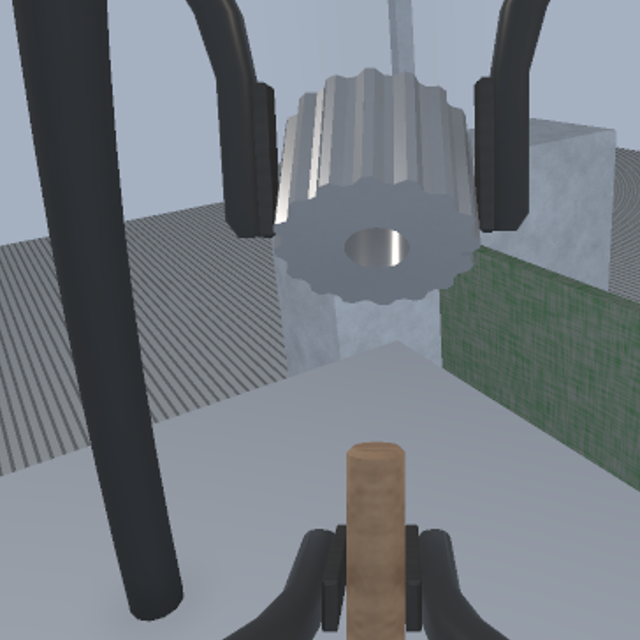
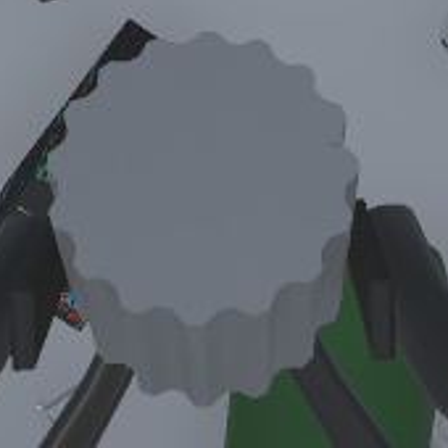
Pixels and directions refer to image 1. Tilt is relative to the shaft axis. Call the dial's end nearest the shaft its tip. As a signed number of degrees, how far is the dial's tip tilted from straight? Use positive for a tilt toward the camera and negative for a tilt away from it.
+34°
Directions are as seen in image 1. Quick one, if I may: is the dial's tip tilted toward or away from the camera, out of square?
Toward
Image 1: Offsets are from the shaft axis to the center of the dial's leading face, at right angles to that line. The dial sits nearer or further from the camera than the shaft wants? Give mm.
Nearer, 6.0 mm.
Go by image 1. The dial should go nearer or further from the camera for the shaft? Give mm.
Further, 6.0 mm.
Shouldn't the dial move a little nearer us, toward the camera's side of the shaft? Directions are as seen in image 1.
No
